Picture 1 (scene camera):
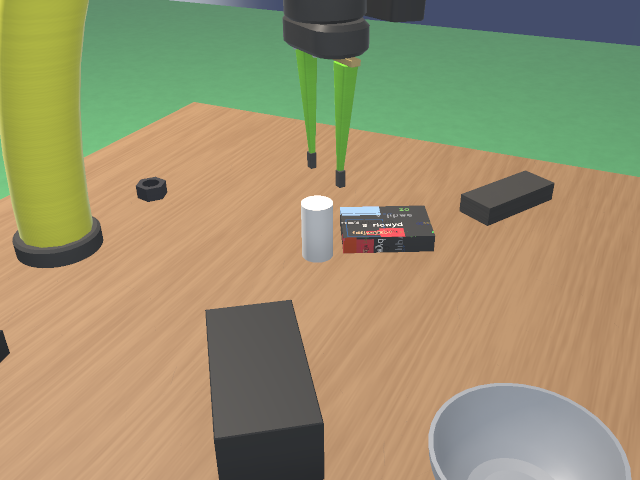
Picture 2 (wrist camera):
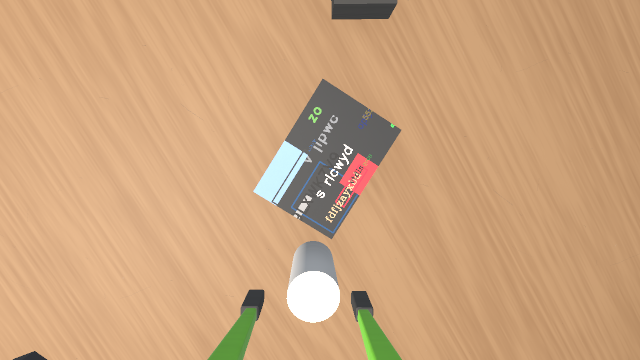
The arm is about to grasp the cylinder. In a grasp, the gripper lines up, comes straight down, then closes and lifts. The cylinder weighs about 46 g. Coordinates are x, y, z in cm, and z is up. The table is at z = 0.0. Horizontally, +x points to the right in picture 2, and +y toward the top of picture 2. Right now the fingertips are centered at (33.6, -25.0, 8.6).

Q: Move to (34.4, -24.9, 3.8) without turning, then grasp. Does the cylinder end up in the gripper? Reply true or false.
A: false
